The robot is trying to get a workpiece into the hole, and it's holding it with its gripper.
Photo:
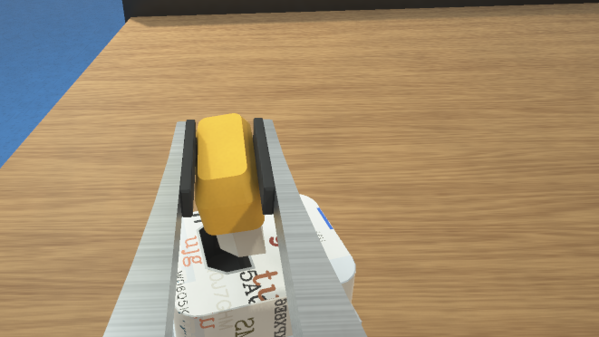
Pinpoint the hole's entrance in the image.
(222, 243)
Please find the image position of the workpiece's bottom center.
(240, 222)
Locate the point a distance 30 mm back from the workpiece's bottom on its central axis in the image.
(223, 155)
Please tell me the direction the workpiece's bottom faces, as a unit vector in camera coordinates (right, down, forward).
[0.17, 0.77, 0.61]
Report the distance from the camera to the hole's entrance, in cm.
14.5 cm
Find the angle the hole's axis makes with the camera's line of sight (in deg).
45 degrees
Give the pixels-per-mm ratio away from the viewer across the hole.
2.3
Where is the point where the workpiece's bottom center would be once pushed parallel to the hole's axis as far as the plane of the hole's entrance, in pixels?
(241, 254)
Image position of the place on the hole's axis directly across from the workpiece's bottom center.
(221, 212)
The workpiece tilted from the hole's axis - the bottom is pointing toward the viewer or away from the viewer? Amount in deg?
away, 13 degrees
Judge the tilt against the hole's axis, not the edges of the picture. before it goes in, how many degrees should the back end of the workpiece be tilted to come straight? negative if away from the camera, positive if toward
-13°
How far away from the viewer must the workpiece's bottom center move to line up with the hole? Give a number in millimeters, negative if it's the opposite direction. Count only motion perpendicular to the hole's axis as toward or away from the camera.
+4.9
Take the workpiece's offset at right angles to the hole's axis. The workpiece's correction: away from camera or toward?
Away from the camera.
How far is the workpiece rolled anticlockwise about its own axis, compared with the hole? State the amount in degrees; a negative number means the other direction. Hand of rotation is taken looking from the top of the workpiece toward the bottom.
-12
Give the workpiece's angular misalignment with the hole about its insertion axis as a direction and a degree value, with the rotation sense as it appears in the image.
clockwise 12 deg
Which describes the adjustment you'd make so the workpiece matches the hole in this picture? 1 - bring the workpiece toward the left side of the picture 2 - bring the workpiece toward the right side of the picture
1
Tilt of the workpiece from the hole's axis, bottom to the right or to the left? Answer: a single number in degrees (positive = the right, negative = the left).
+8
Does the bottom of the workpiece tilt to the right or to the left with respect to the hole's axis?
right
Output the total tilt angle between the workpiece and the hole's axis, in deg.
15 degrees
